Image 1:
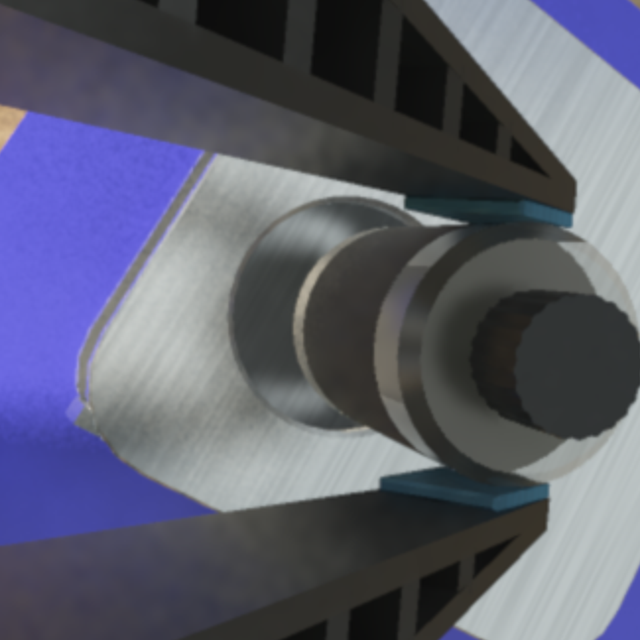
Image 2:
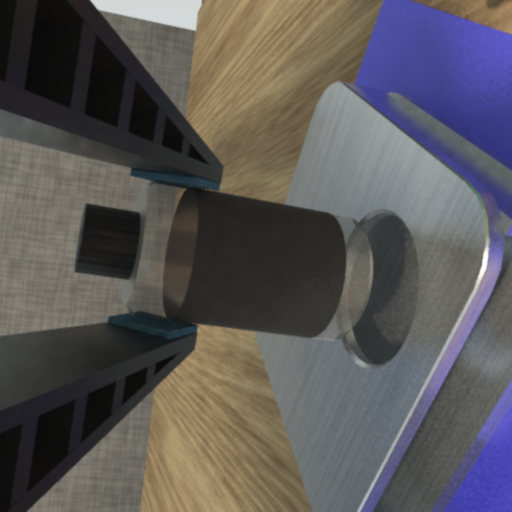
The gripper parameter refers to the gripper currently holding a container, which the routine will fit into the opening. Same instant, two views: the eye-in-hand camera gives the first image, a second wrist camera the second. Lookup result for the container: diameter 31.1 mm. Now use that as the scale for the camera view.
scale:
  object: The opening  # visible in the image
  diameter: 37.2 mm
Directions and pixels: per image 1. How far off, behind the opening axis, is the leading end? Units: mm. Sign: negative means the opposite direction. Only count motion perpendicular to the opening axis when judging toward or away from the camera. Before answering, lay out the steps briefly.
Image 1: leading end at (389, 326), opening at (352, 317)
Image 2: leading end at (343, 278), opening at (371, 287)
Let g be the gap along the axis, d the offset away from image 1's camera, and s the offset downward in image 1
s ≈ 0.8 mm
In image 1 it looks 5.9 mm out along the axis: 0.3 g + 0.95 d - 0.01 s = 5.9
In image 2 it looks 7.0 mm out along the axis: 0.87 g + 0.49 d - 0.06 s = 7.0
Solving: g = 5.6 mm, d = 4.5 mm
Answer: 4.5
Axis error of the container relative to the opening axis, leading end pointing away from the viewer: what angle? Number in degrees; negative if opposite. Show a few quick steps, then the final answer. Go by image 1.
If it were straight, the container would be seen about 19° from end-on
It's seen about 18° from end-on
Its rear end leans 19 - 18 = 1° toward the viewer, so its leading end points away from the viewer
Answer: 1
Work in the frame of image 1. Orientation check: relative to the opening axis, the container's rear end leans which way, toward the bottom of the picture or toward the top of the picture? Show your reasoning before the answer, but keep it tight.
Leading end at (389, 326)
50 mm back along its center line: (520, 354)
If it were straight, that would be at (531, 340)
The difference has a component of 14.3 px toward the bottom of the picture
At about 8.5 px/mm, that's 14.3 / 8.5 = 1.7 mm
Its rear end leans asin(1.7 / 50) = 2° that way, so its leading end points toward the top of the picture
Answer: down
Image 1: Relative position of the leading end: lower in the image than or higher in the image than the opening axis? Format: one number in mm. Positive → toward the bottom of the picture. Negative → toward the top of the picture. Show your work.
Leading end at (389, 326), opening at (352, 317)
Gap along the axis ≈ 5.6 mm
Pushed straight in, it lands at (377, 324)
Its miss has a component of 5.2 px toward the bottom of the picture
Scale that way ≈ 6.19 px/mm
Offset = 5.2 / 6.19 = 0.8 mm
Answer: 0.8
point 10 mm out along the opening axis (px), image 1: (372, 319)
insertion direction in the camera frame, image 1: [-0.47, -0.02, 0.88]
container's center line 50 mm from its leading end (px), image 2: (147, 248)
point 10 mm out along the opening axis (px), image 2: (334, 283)
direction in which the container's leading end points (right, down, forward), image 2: [0.95, 0.16, 0.25]
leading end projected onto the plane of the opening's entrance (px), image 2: (363, 281)
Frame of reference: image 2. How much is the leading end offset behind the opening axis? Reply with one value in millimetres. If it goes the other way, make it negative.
4.3
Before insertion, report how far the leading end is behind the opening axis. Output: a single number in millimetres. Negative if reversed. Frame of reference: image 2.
4.3
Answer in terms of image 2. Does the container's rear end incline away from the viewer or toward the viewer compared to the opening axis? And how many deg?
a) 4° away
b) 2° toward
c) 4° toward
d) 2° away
b
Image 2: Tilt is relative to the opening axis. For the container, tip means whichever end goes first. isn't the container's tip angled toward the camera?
no
